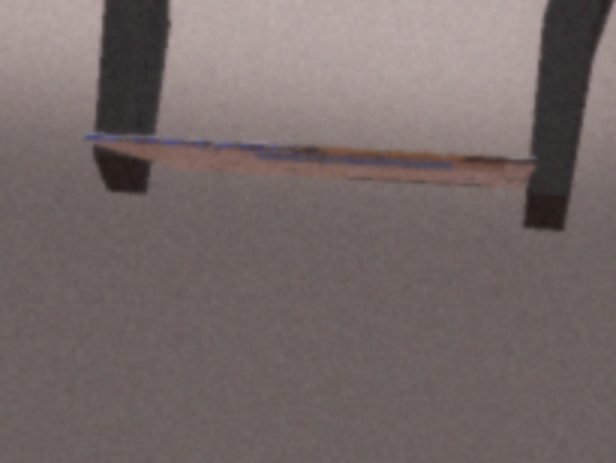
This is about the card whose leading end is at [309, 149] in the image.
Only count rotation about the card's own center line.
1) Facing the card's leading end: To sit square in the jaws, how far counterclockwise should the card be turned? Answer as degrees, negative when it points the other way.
-2
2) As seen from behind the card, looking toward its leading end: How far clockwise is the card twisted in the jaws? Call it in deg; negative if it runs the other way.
+2
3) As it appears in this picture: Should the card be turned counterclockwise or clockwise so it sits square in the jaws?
clockwise
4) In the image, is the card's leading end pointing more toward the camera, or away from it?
toward
